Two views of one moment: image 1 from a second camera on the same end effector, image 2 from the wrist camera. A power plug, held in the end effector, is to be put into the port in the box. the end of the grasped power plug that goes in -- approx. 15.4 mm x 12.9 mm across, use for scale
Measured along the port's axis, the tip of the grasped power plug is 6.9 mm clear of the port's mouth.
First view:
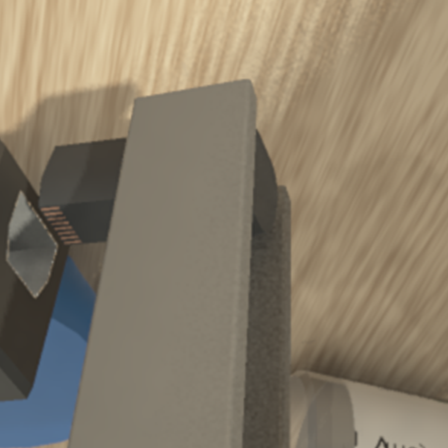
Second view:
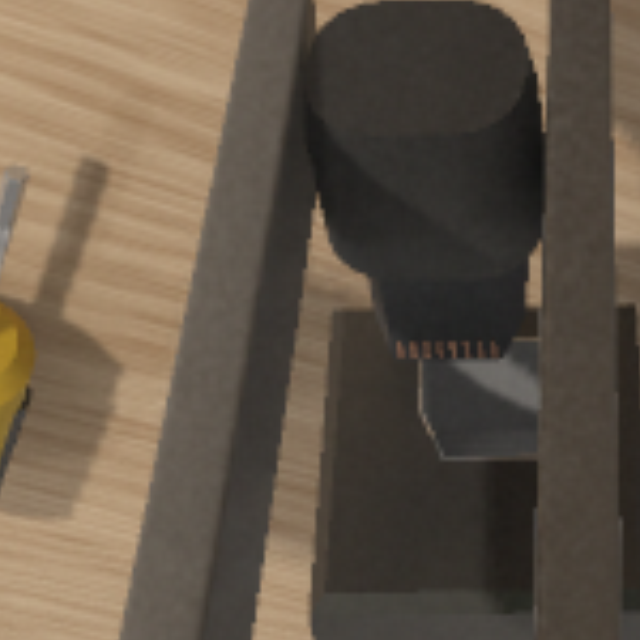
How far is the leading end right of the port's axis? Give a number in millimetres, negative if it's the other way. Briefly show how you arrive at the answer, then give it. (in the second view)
Leading end at [451, 304], port at [501, 396]
Gap along the axis ≈ 6.9 mm
Pushed straight in, it lands at [454, 343]
Its miss has a component of 44.7 px left
Scale that way ≈ 9.71 px/mm
Offset = 44.7 / 9.71 = 4.6 mm
Answer: -4.6
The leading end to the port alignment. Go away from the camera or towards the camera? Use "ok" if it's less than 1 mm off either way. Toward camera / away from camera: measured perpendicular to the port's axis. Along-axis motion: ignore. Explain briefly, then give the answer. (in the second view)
The second view: leading end at [451, 304], port at [501, 396]
The first view: leading end at [61, 199], port at [30, 248]
Let g be the gap along the axis, d the offset away from the second view's camera, and s the offset to the right in the second view
s ≈ -4.6 mm
In the second view it looks 9.3 mm out along the axis: 0.54 g + 0.84 d + 0.02 s = 9.3
In the first view it looks 6.3 mm out along the axis: 0.88 g + 0.29 d + 0.37 s = 6.3
Solving: g = 6.9 mm, d = 6.8 mm
Answer: towards
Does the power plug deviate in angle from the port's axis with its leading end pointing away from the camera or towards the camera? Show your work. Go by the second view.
If it were straight, the power plug would be seen about 36° from end-on
It's seen about 32° from end-on
Its tail end leans 36 - 32 = 4° towards the camera, so its leading end points away from the camera
Answer: away
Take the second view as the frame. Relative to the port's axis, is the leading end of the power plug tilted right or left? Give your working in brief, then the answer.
Leading end at [451, 304]
30 mm back along its center line: [425, 128]
If it were straight, that would be at [439, 107]
The difference has a component of 14.5 px left
At about 11.14 px/mm, that's 14.5 / 11.14 = 1.3 mm
Its tail end leans asin(1.3 / 30) = 2° that way, so its leading end points right
Answer: right
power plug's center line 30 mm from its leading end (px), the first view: [211, 184]
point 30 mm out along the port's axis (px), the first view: [183, 229]
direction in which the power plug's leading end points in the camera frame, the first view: [-0.94, 0.12, 0.31]
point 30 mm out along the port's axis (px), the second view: [495, 211]
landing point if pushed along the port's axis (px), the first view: [27, 204]
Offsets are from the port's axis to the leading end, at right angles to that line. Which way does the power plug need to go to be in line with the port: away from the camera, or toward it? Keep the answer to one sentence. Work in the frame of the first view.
It needs to go toward the camera.
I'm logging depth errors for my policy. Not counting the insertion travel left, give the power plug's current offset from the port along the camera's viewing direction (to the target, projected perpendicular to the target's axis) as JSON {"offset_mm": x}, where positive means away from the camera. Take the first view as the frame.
{"offset_mm": 0.7}
